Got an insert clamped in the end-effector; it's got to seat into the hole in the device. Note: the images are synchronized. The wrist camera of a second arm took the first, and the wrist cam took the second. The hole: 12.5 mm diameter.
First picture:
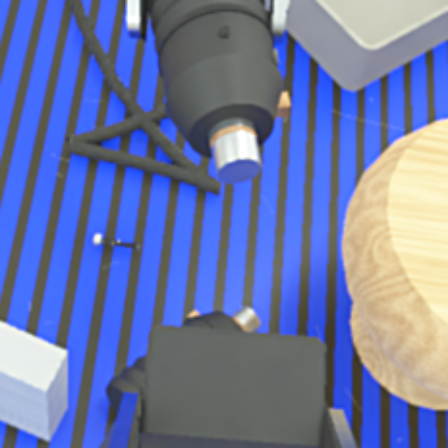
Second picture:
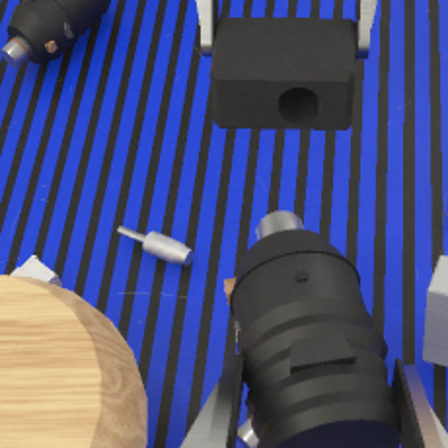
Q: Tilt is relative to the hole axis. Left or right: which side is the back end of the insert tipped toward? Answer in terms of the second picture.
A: Right

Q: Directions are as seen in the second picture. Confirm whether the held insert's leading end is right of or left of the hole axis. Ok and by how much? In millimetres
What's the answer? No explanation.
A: left, 3.3 mm

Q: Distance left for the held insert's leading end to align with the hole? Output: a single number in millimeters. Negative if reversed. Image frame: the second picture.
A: -3.3
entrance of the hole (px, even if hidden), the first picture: [214, 341]
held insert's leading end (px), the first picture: [239, 171]
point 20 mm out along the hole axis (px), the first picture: [219, 265]
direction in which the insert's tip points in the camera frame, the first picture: [0.16, 0.95, -0.26]
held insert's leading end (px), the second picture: [278, 226]
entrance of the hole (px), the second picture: [298, 106]
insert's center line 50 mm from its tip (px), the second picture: [318, 393]
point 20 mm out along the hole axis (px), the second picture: [296, 153]
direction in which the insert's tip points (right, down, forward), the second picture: [-0.17, -0.85, 0.50]
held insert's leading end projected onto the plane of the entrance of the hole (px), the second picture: [287, 106]
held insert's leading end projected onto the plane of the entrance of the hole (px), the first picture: [227, 342]

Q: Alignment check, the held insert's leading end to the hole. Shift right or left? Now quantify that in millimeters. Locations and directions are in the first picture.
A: left, 3.3 mm
